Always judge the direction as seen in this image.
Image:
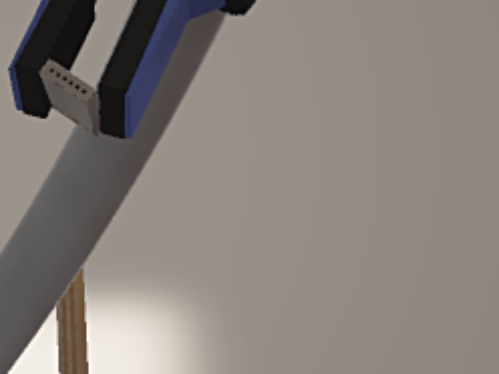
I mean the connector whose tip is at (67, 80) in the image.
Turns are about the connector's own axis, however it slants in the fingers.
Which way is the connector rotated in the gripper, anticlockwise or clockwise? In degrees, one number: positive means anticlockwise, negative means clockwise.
-19
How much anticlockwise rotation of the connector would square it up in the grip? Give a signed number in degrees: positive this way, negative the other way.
19
